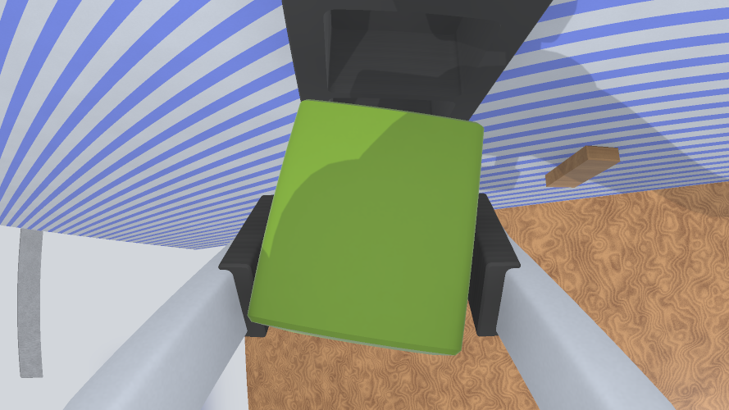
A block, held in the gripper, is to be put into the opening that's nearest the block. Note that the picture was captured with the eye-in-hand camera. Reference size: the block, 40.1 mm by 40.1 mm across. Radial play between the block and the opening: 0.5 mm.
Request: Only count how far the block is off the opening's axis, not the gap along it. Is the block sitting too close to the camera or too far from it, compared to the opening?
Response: Too far
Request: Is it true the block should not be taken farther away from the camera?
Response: Yes
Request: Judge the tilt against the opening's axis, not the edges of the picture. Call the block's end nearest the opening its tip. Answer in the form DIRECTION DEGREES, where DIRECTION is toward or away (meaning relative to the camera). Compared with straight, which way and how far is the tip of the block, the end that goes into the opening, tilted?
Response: away 8
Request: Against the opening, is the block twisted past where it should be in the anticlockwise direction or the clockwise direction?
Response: anticlockwise
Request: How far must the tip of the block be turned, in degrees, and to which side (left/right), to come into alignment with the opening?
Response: 10 degrees, left
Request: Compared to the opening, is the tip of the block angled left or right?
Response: Right.
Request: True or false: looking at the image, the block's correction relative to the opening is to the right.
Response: True
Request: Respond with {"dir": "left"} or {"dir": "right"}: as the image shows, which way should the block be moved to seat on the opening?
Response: {"dir": "right"}
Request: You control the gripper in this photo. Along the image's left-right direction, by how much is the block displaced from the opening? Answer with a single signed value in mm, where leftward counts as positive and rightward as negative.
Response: +3.9 mm
